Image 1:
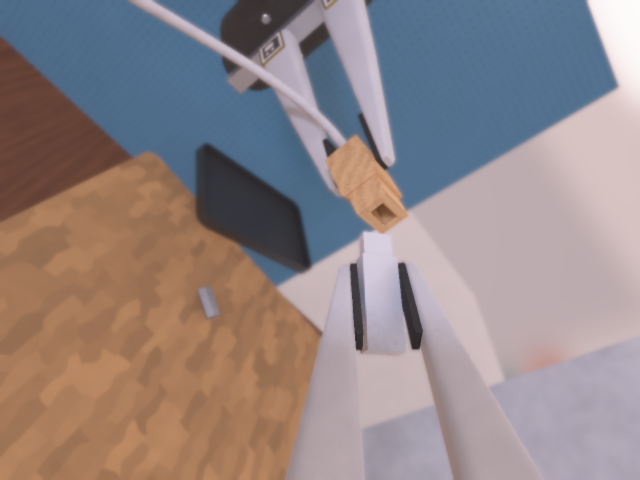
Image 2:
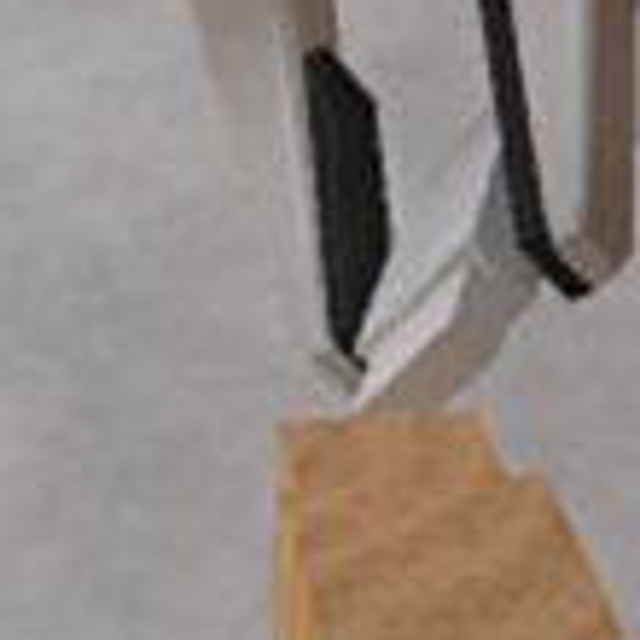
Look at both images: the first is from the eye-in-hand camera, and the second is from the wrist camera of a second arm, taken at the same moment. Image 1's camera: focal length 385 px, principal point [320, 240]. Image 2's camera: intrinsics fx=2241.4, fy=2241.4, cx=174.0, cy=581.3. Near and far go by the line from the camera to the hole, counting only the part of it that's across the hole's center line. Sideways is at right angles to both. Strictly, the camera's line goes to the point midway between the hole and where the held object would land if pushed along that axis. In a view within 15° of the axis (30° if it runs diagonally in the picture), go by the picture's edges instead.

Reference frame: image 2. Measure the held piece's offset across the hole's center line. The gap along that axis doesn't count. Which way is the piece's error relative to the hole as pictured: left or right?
Right
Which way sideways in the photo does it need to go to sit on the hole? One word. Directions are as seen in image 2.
left
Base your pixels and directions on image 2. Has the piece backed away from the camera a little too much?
No
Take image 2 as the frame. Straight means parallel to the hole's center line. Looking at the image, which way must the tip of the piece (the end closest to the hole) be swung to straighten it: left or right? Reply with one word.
right
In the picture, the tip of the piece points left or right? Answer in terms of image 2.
left
